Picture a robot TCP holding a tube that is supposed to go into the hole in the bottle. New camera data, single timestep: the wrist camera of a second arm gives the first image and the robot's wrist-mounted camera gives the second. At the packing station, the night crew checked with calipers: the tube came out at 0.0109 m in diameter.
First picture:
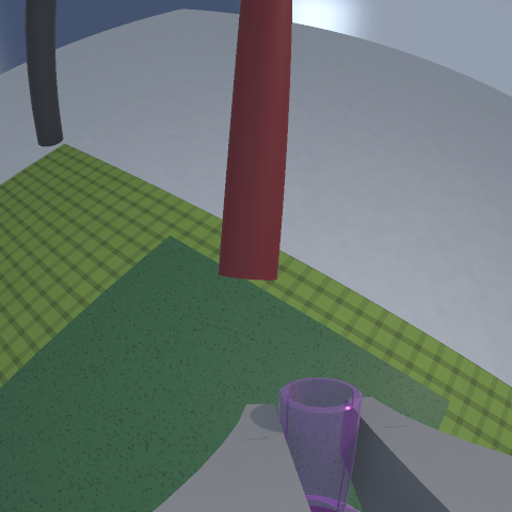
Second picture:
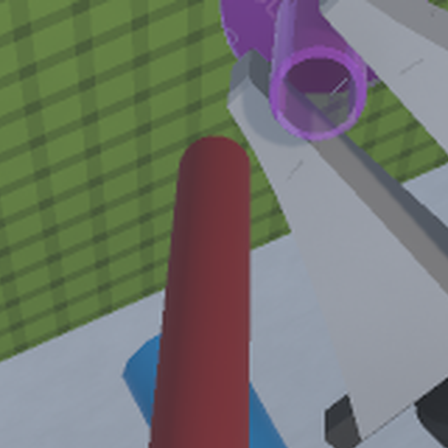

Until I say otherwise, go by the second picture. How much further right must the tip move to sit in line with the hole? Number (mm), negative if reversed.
14.3
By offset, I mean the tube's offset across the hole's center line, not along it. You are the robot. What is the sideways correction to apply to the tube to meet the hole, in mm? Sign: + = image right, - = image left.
+14.3 mm
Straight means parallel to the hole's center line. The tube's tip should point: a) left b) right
b
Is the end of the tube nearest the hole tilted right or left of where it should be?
left
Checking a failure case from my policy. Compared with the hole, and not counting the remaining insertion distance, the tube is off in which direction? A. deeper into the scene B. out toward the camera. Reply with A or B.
A
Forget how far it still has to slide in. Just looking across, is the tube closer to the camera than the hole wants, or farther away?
farther away
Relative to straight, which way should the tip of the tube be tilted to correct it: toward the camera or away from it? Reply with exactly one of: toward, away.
toward
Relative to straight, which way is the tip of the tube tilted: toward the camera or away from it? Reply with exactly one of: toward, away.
away
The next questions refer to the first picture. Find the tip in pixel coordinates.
(247, 276)
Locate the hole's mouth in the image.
(320, 392)
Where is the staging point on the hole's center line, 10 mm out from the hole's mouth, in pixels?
(323, 339)
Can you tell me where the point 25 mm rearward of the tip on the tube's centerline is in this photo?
(257, 144)
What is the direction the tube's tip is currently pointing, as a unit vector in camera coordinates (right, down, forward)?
[-0.08, 0.99, 0.11]
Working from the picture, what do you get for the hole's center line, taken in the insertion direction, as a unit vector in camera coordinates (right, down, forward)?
[0.02, 0.99, 0.15]
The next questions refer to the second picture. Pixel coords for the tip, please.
(214, 171)
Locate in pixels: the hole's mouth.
(317, 95)
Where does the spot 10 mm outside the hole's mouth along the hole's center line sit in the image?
(315, 122)
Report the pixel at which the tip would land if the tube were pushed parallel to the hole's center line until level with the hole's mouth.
(223, 115)
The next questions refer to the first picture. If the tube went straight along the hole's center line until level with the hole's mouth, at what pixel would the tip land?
(248, 378)
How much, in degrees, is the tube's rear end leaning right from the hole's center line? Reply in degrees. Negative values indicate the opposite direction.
5
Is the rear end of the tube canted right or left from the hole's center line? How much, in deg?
5° right
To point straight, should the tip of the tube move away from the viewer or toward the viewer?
away
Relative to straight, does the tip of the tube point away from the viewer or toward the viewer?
toward
